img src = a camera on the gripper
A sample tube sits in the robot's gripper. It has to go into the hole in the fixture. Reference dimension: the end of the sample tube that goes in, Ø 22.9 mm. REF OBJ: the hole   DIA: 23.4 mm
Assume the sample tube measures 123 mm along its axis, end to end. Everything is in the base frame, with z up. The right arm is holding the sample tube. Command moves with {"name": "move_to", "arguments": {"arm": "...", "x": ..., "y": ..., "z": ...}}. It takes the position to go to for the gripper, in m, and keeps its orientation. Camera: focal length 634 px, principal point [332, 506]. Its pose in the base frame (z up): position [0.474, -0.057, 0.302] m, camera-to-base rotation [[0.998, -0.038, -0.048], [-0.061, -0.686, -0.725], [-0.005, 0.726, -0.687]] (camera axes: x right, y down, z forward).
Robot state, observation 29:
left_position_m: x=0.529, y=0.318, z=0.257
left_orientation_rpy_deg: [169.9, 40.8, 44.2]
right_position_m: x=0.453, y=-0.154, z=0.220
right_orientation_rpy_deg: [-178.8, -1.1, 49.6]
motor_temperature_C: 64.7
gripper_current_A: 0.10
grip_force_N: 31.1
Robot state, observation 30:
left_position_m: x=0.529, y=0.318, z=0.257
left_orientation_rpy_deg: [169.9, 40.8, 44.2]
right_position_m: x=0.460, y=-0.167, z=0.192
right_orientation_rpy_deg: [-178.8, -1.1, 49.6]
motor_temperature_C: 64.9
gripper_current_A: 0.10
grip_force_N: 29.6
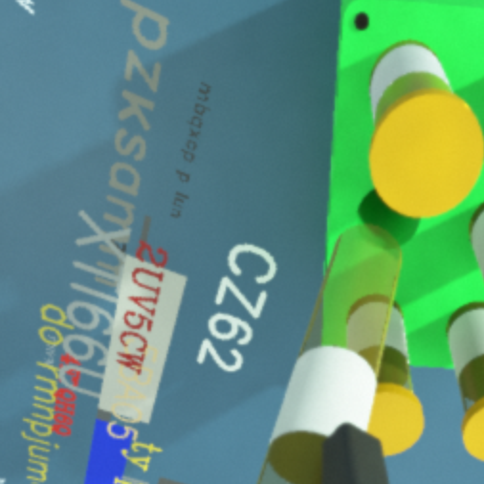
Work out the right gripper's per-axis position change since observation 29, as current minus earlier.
x=0.007, y=-0.013, z=-0.028

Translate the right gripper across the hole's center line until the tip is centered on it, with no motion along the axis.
{"name": "move_to", "arguments": {"arm": "right", "x": 0.468, "y": -0.167, "z": 0.192}}

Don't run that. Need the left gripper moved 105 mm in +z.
{"name": "move_to", "arguments": {"arm": "left", "x": 0.529, "y": 0.318, "z": 0.362}}
